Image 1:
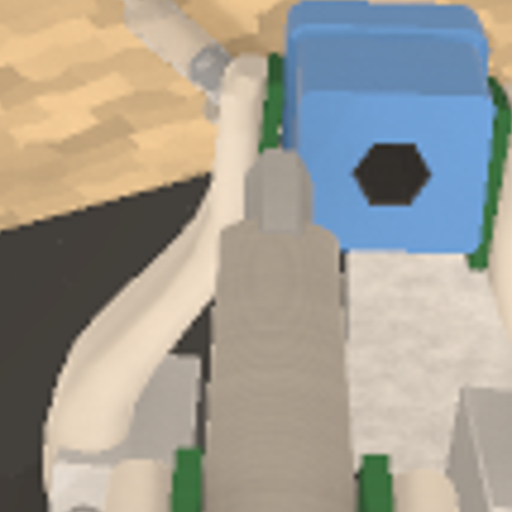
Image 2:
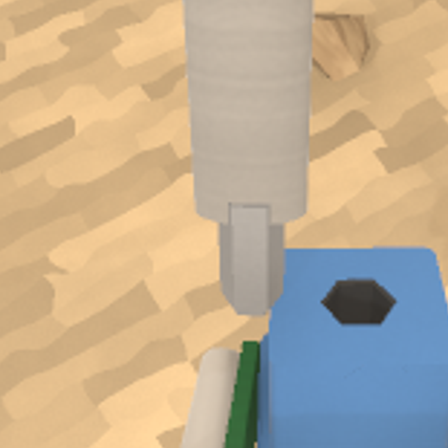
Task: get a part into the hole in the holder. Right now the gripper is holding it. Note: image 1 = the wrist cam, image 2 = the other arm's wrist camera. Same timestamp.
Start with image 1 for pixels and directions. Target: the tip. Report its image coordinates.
(278, 169)
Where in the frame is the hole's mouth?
(392, 174)
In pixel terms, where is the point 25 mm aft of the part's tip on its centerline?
(278, 305)
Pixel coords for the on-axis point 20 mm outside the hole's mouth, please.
(406, 271)
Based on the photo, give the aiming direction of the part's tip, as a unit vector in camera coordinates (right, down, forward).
[0.01, -0.44, 0.90]
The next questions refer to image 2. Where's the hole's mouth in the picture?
(358, 301)
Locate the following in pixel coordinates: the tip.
(252, 299)
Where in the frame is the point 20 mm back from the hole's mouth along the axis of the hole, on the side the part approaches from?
(367, 163)
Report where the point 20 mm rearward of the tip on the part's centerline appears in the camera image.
(250, 165)
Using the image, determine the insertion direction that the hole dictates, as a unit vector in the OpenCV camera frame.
[-0.03, 0.87, 0.48]
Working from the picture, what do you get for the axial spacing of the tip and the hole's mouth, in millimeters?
0.3 mm
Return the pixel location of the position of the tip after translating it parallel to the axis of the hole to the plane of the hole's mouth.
(252, 301)
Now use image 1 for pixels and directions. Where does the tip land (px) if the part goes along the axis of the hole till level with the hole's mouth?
(278, 168)
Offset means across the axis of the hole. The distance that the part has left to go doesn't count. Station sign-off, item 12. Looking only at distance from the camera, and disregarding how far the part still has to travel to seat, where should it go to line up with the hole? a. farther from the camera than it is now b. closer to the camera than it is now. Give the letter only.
a
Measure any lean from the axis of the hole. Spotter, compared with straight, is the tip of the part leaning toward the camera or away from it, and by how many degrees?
Toward the camera, 3°
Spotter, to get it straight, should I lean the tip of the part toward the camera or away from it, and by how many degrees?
Away from the camera, 3°
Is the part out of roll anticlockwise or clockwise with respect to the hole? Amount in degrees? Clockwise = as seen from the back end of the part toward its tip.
Clockwise, 2 degrees
